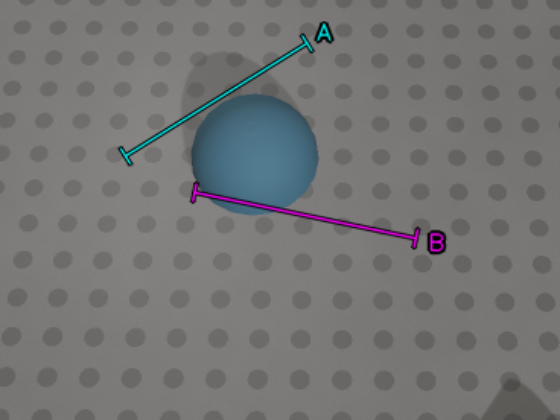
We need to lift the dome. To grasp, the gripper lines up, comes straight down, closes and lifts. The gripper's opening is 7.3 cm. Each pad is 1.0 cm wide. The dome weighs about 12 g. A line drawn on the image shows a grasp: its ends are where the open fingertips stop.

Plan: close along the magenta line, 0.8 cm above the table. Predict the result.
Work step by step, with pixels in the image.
Open fingertips: [194, 192] and [415, 238]
Way in: clear.
The fingers overlap it by 0.7 cm from their tips.
They only catch its edge, so the first finger pushes it aside.
Answer: A finger catches its edge, and pushes it aside.
